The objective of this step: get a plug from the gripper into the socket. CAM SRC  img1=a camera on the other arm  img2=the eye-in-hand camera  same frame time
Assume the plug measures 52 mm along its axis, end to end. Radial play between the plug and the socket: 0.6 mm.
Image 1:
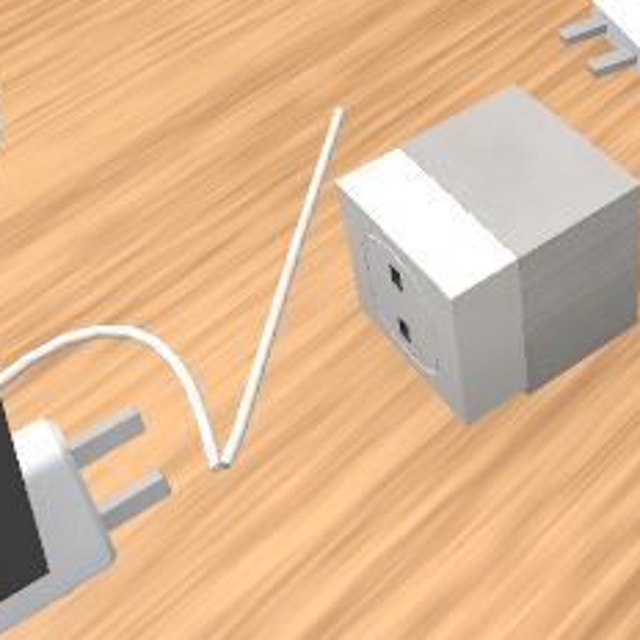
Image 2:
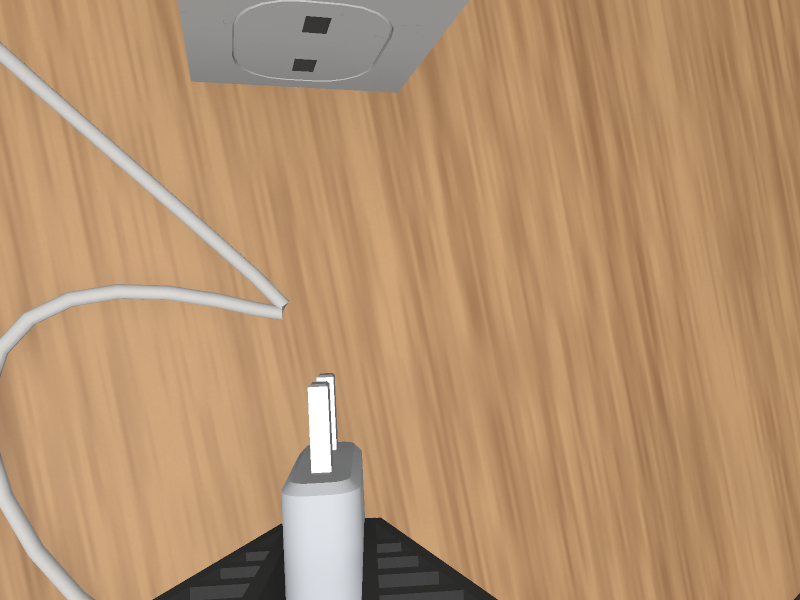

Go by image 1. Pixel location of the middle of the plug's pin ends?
(153, 449)
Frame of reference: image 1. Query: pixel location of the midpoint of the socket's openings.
(400, 304)
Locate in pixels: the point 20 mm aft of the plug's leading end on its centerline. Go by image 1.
(78, 493)
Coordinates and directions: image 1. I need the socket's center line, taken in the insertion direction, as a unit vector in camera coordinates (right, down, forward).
[0.80, -0.42, 0.42]
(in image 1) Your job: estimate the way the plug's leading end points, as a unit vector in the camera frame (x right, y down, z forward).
[0.80, -0.41, 0.44]
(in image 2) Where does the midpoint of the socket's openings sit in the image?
(309, 46)
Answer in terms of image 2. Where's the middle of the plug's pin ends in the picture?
(322, 378)
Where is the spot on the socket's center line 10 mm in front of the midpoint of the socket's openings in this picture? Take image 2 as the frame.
(311, 90)
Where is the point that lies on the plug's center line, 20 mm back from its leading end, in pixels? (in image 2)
(326, 468)
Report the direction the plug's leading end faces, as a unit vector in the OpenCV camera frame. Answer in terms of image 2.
[-0.05, -1.00, 0.04]
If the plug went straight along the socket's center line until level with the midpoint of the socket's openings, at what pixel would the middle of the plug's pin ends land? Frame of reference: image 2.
(311, 44)
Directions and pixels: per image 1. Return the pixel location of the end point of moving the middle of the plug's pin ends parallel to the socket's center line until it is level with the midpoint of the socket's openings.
(400, 302)
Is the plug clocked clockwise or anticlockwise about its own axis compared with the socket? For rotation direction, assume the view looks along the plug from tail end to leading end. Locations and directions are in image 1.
anticlockwise
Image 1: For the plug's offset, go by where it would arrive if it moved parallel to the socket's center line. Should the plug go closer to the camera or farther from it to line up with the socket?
Farther
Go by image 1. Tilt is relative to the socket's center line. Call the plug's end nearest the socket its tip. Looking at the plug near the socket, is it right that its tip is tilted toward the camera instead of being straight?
No
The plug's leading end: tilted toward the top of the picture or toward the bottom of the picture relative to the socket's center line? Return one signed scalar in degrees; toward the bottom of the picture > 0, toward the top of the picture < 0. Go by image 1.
1
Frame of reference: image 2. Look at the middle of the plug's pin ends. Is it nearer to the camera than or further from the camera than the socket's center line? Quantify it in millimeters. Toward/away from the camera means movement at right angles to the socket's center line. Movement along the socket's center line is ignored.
1.2 mm nearer
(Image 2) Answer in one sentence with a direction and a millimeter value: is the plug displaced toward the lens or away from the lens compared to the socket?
It is displaced 1.2 mm toward the lens.
